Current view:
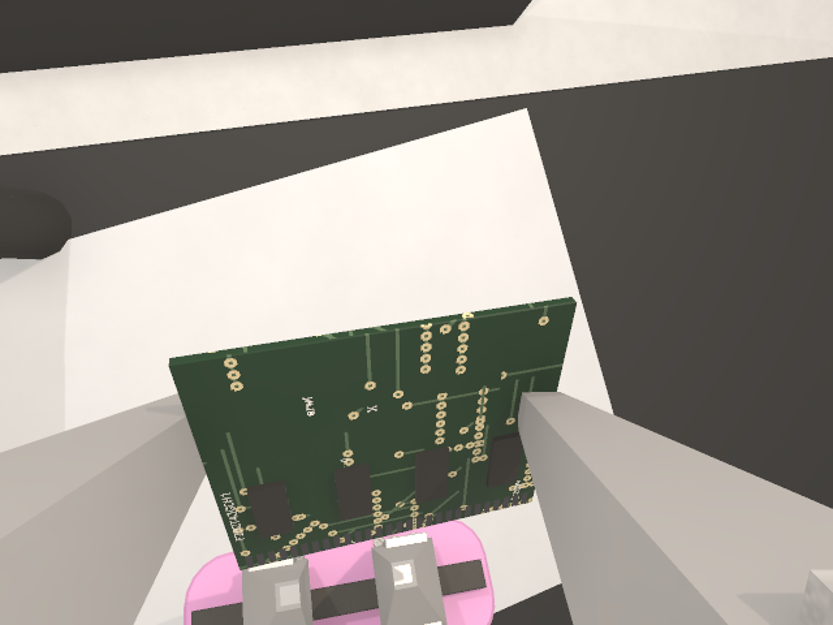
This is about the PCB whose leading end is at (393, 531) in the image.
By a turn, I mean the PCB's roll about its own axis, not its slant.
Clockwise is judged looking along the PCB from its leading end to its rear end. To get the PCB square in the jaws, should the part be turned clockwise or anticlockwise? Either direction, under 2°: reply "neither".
Anticlockwise
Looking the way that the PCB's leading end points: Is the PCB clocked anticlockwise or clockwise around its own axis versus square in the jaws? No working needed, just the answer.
Anticlockwise
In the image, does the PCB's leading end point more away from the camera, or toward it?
Away
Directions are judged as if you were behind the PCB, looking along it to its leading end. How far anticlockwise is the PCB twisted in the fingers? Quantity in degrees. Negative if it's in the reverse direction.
14
